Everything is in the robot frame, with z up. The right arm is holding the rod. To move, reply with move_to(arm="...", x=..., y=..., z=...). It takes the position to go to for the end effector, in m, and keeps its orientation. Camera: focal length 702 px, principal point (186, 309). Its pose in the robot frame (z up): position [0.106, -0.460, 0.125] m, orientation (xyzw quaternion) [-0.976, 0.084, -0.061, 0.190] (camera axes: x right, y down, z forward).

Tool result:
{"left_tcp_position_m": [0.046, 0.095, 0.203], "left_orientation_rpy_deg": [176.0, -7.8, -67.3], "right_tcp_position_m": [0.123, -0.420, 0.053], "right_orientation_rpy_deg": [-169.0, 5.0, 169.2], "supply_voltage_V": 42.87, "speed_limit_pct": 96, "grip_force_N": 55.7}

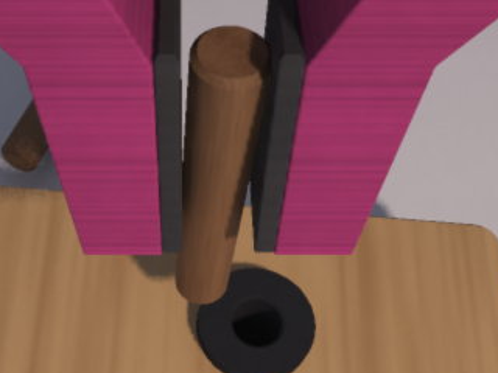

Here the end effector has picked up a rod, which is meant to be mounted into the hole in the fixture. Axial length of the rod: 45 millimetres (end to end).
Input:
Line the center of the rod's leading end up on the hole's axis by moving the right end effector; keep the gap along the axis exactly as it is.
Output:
move_to(arm="right", x=0.132, y=-0.425, z=0.053)
